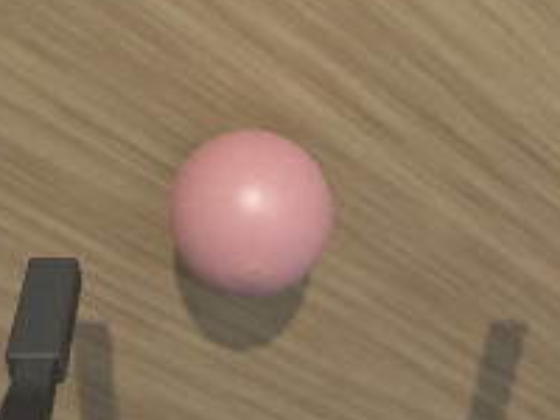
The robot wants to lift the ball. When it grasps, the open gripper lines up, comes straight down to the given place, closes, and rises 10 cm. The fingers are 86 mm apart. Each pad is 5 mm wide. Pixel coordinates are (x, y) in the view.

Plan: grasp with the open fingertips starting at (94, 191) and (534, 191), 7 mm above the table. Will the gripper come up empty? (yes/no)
no
